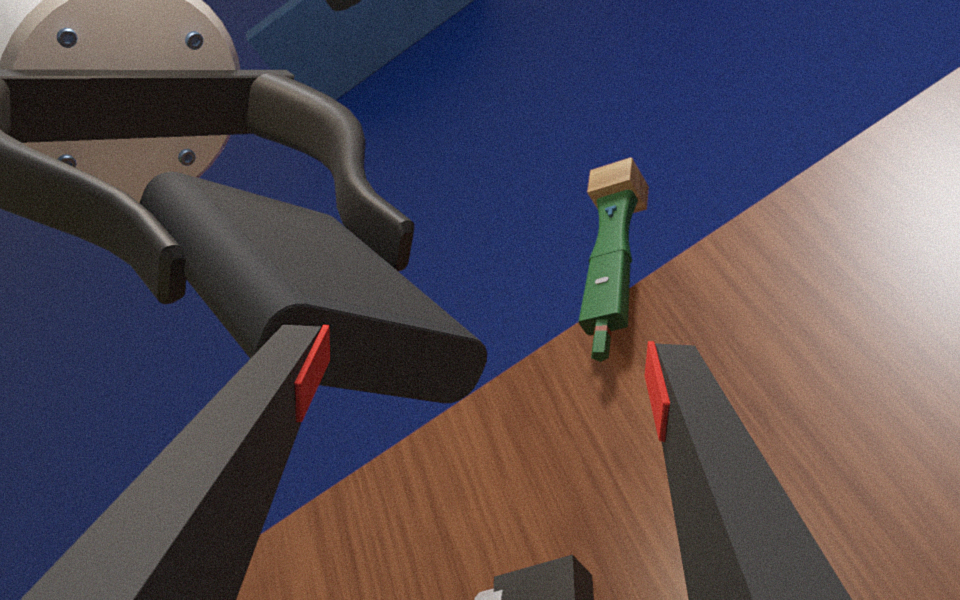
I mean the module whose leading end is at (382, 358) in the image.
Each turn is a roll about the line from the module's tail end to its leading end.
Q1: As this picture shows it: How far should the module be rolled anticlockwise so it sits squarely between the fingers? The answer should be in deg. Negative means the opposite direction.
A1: 18

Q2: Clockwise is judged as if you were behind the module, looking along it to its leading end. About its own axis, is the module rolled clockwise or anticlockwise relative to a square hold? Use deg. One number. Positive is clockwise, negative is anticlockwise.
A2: -18

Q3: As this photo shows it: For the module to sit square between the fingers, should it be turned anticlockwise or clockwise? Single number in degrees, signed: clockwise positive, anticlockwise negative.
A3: -18
